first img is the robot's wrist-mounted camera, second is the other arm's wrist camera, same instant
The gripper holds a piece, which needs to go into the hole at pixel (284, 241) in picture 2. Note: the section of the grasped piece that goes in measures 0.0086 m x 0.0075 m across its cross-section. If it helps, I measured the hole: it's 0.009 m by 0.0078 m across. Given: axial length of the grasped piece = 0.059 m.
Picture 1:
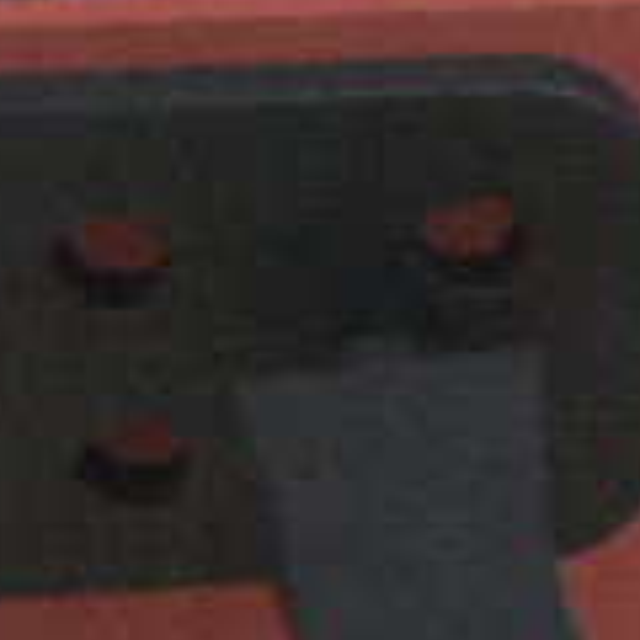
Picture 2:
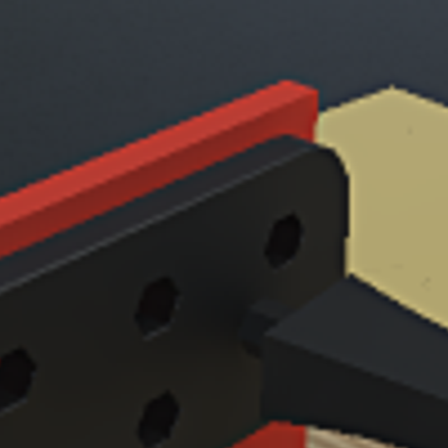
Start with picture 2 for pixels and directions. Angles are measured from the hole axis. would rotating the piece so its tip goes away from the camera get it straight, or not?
yes
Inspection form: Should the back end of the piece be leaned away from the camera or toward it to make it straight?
The back end should be leaned 5° toward the camera.
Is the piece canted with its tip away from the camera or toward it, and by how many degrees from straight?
Tip toward the camera, 5°
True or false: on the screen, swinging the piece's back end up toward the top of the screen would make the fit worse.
True
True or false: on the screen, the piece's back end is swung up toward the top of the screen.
True
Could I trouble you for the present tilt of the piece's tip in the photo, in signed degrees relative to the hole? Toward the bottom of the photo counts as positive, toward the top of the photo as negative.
+2°
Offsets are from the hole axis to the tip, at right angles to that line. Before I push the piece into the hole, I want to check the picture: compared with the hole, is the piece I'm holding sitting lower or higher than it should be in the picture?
lower
